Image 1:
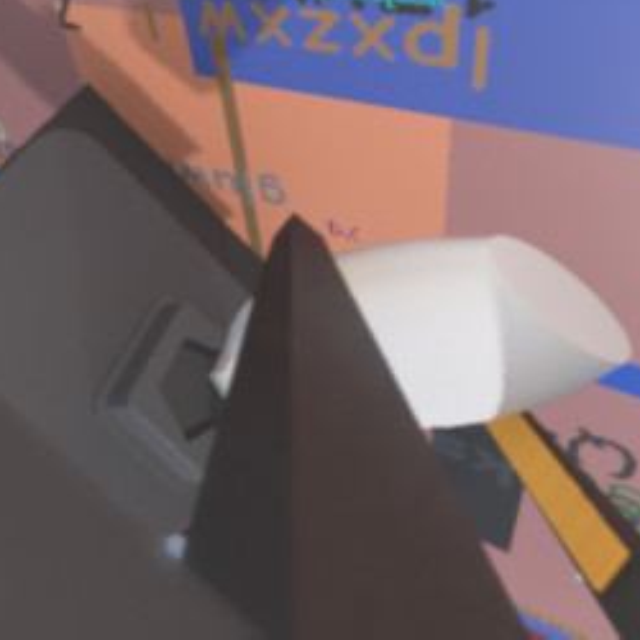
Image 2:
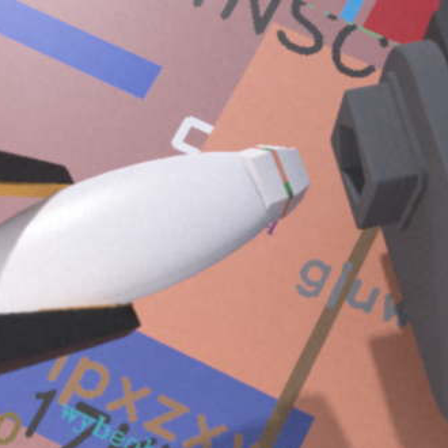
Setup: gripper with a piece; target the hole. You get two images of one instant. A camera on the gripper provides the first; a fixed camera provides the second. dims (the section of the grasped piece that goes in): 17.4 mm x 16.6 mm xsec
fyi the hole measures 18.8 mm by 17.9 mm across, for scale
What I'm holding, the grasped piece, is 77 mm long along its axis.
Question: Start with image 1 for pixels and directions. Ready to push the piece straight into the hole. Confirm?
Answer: Not yet. Tilt the piece's rear end 3 deg down in the image and 14 deg away from the camera, pivoting on its tip. Shift the piece 1 mm down in the image and 3 mm towards the camera. Then guide it straight in.
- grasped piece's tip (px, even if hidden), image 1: (245, 375)
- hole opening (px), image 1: (199, 385)
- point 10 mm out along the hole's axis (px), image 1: (228, 383)
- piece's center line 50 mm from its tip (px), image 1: (396, 338)
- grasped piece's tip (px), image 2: (295, 171)
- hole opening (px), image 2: (351, 161)
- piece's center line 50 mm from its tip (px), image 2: (92, 246)
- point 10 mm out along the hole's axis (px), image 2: (308, 170)
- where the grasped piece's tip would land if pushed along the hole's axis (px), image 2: (347, 161)
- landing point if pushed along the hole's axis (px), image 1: (209, 379)

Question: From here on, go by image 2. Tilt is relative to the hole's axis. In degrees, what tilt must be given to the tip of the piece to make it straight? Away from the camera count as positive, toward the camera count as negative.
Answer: -11°

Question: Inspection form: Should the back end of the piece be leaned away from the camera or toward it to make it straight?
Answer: The back end should be leaned 11° away from the camera.

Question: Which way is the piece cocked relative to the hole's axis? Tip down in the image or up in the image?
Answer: up

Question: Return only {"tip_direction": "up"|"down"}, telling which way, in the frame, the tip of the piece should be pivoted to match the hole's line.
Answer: {"tip_direction": "down"}
